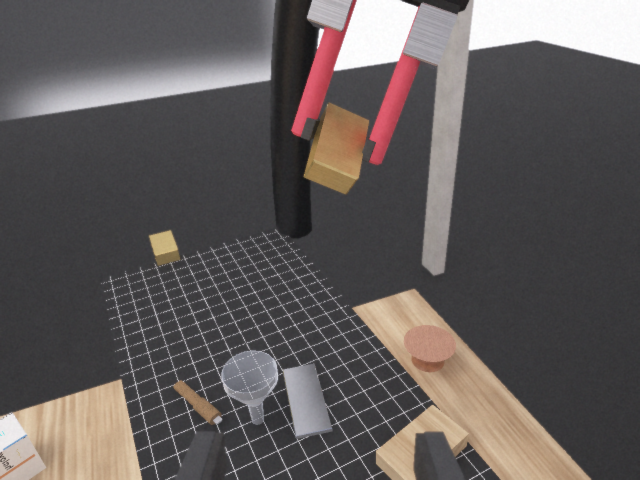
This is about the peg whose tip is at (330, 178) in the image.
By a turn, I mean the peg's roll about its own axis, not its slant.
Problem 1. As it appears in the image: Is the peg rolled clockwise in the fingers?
Yes

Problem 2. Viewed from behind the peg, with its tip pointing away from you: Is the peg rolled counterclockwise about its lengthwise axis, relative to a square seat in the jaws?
Yes

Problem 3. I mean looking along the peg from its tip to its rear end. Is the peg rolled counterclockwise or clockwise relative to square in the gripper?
Clockwise
